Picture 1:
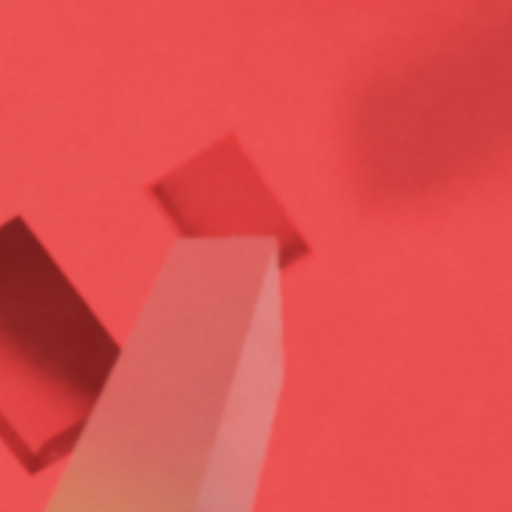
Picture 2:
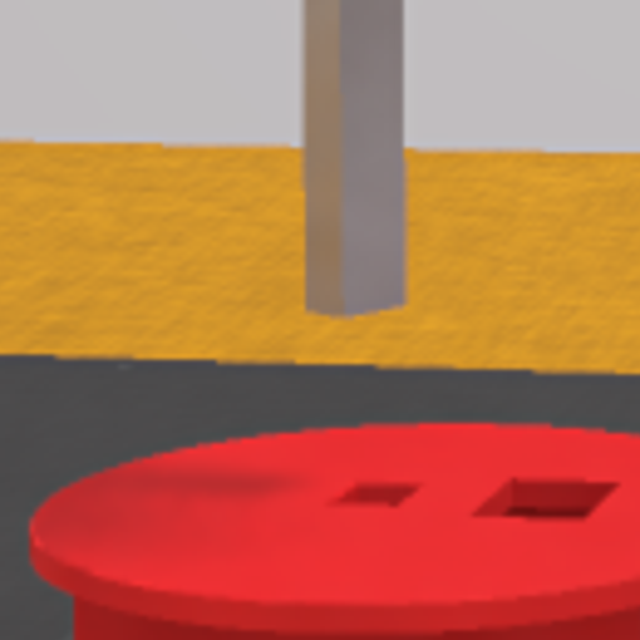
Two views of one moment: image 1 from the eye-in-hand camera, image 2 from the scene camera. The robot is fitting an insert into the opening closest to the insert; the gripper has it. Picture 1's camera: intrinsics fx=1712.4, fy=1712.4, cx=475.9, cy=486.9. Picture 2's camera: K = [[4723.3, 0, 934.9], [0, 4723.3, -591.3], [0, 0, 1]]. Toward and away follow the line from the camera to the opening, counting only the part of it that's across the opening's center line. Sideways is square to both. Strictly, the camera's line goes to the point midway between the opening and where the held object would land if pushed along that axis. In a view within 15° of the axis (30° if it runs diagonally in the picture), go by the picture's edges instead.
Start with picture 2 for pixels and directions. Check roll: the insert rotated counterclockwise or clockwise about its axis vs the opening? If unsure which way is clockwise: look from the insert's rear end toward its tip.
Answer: Clockwise
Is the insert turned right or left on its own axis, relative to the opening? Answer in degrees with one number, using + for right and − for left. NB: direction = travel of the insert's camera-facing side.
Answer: -32
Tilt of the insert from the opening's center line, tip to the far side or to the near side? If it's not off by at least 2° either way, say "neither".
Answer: neither
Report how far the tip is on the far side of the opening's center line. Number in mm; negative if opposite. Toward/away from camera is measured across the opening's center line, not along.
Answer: 1.9
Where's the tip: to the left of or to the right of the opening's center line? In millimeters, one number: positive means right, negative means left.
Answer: -2.4
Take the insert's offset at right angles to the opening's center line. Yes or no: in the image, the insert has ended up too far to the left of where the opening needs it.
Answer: Yes
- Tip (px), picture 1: [231, 307]
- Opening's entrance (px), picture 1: [230, 221]
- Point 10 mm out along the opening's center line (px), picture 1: [215, 257]
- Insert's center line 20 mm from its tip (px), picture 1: [194, 412]
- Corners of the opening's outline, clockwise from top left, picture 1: [148, 189], [231, 136], [311, 253], [230, 303]
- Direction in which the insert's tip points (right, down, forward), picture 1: [-0.01, -0.43, 0.90]
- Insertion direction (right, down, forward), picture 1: [0.00, -0.43, 0.90]
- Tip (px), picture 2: [356, 308]
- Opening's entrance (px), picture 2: [375, 492]
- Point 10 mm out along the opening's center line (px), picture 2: [375, 415]
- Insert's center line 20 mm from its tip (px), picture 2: [354, 153]
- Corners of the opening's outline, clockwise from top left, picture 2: [328, 502], [356, 480], [422, 483], [395, 505]
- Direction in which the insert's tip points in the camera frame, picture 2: [0.01, 1.00, 0.00]
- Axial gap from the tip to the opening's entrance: 23.4 mm
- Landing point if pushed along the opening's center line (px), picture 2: [357, 490]
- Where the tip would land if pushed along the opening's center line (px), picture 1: [265, 216]
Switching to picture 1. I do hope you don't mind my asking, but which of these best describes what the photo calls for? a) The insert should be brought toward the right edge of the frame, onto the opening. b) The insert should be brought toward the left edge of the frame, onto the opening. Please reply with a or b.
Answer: b
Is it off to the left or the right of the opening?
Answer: right
